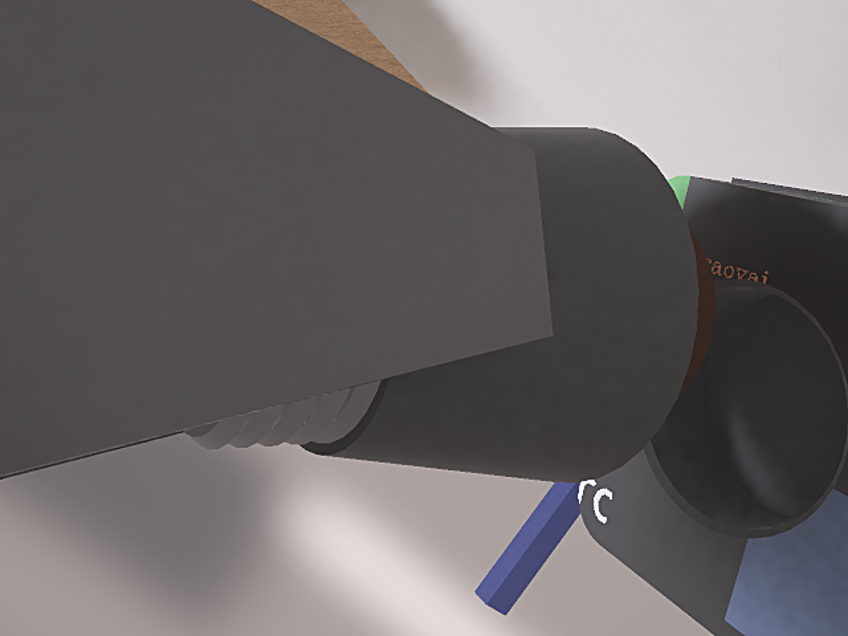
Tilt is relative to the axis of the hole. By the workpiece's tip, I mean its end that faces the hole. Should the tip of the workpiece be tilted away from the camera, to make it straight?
No
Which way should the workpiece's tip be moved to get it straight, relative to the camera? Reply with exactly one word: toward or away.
toward
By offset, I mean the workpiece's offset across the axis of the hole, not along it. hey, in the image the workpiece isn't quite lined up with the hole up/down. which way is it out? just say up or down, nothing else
up
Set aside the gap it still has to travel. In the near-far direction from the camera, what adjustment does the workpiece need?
Move it nearer the camera.
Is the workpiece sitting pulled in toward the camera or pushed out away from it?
Pushed out away from the camera, 7.3 mm.
